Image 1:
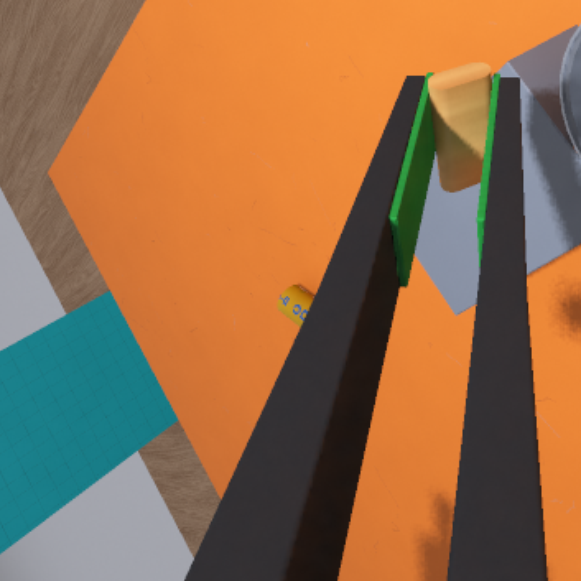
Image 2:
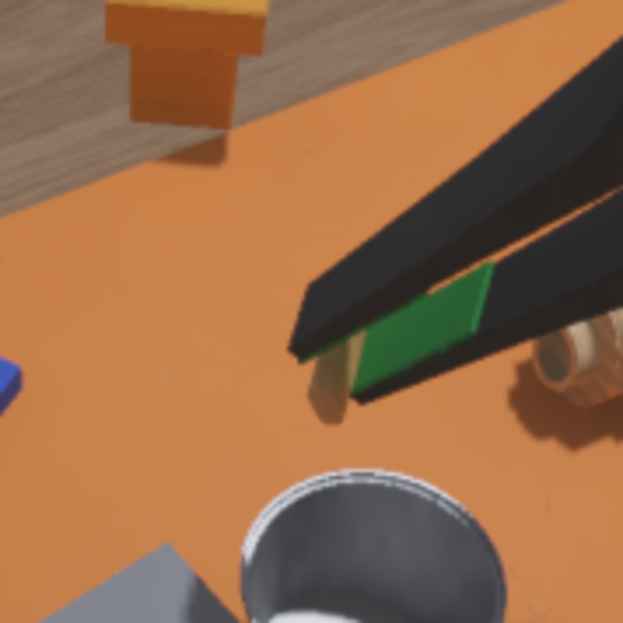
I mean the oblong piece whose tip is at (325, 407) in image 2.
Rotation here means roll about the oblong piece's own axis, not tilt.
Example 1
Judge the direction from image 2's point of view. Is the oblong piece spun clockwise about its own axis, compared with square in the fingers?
yes
